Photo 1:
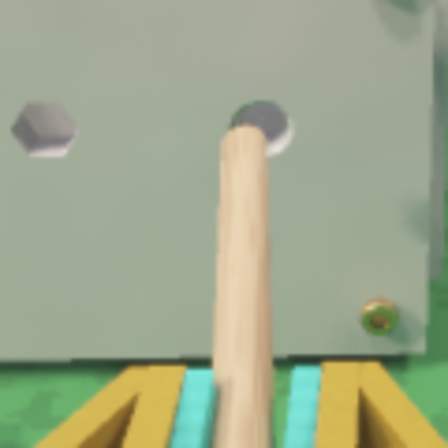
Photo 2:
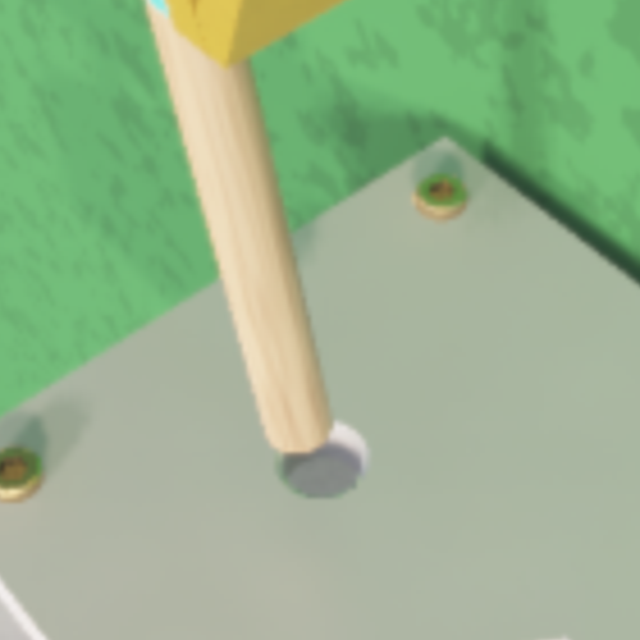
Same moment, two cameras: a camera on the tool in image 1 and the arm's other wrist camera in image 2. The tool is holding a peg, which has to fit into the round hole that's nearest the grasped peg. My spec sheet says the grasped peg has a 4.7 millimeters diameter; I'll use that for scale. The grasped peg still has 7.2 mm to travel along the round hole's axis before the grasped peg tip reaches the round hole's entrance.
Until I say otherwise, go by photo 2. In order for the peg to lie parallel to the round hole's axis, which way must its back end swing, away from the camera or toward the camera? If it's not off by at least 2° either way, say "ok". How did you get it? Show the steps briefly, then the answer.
If it were straight, the peg would be seen about 35° from end-on
It's seen about 39° from end-on
Its back end leans 39 - 35 = 4° away from the camera, so its tip points toward the camera
Final answer: Toward
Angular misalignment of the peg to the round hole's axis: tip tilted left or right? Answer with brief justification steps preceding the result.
Tip at (300, 429)
30 mm back along its center line: (217, 101)
If it were straight, that would be at (275, 115)
The difference has a component of 57.0 px left
At about 17.9 px/mm, that's 57.0 / 17.9 = 3.2 mm
Its back end leans asin(3.2 / 30) = 6° that way, so its tip points right
Final answer: Right
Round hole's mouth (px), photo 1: (261, 128)
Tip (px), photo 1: (244, 144)
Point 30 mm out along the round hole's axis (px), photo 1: (227, 309)
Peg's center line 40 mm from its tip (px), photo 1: (242, 406)
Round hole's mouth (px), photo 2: (321, 459)
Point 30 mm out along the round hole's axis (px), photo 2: (302, 175)
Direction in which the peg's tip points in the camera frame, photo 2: [0.18, 0.68, 0.71]
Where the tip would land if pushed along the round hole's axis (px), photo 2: (305, 486)
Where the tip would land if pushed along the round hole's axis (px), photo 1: (251, 109)
